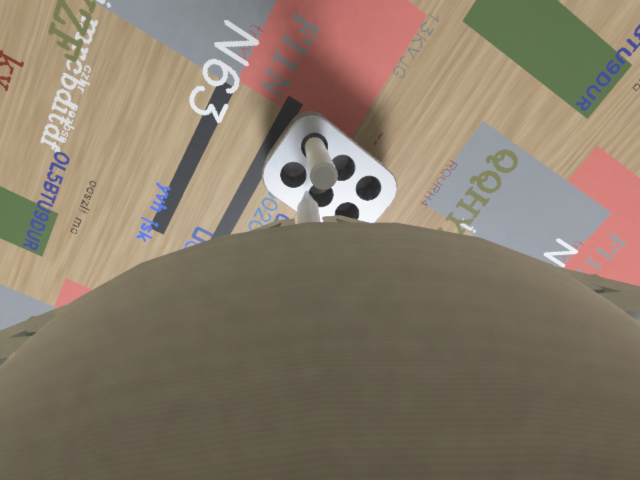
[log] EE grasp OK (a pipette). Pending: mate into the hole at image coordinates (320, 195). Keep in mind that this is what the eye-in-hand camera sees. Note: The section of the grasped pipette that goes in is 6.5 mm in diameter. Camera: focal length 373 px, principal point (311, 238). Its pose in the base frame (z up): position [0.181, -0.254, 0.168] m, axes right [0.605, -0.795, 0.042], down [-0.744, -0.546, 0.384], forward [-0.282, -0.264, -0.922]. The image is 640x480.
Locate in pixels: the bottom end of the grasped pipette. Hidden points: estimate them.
(306, 191)
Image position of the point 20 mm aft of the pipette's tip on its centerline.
(307, 207)
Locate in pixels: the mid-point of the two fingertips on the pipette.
(310, 245)
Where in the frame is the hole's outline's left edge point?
(308, 197)
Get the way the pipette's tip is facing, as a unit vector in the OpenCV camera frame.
[-0.03, -0.38, 0.92]
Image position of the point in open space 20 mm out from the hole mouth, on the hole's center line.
(324, 211)
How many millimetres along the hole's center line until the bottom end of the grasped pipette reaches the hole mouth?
2 mm
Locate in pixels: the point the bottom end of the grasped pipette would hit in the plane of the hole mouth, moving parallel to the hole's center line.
(306, 190)
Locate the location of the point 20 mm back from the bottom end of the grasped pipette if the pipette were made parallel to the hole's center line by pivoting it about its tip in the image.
(308, 207)
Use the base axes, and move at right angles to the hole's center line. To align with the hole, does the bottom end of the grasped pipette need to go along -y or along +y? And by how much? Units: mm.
6 mm -y
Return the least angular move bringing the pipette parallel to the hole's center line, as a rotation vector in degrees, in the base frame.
[0, 0, 0]
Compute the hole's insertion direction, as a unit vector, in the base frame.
[0.00, 0.00, -1.00]
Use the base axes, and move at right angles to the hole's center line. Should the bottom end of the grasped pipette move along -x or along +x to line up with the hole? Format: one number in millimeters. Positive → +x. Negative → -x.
2
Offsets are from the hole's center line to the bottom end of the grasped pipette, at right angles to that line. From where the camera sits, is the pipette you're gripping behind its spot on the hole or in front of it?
In front
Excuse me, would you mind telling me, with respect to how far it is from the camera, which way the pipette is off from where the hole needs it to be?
Too near the camera
